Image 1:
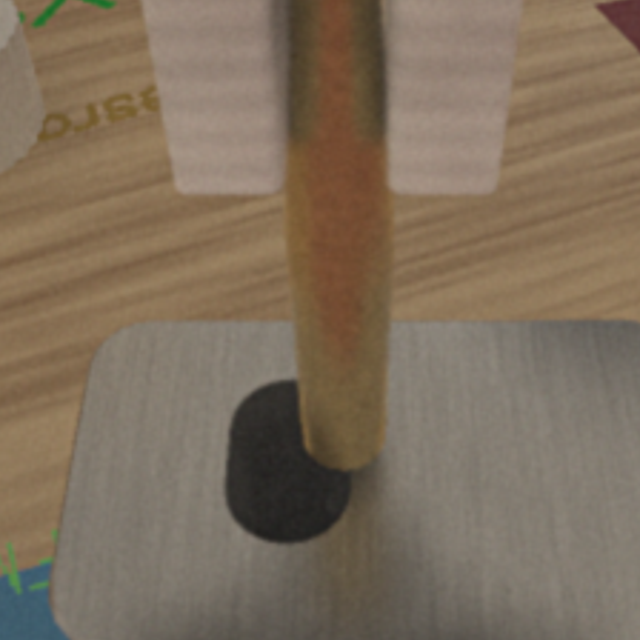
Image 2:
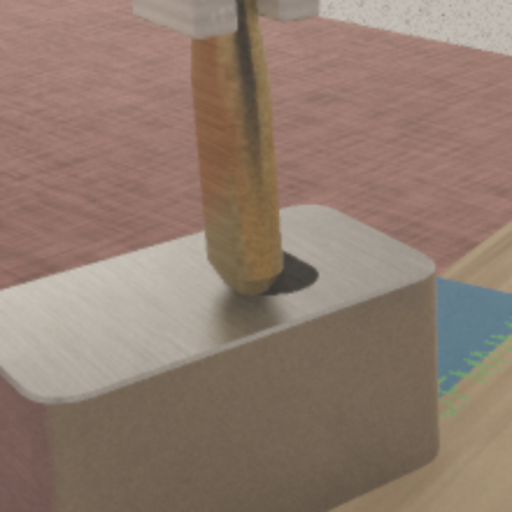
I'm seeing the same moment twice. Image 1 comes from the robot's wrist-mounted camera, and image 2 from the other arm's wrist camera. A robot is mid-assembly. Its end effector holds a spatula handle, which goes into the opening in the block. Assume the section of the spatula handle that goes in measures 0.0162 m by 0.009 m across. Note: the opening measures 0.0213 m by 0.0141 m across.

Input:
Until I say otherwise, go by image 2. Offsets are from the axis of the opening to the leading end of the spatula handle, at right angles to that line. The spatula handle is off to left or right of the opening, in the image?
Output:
Left

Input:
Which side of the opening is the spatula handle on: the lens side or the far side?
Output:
the lens side

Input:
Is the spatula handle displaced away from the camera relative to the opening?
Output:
No

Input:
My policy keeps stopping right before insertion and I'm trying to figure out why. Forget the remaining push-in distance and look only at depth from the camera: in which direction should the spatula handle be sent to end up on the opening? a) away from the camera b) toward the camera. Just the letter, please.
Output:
a
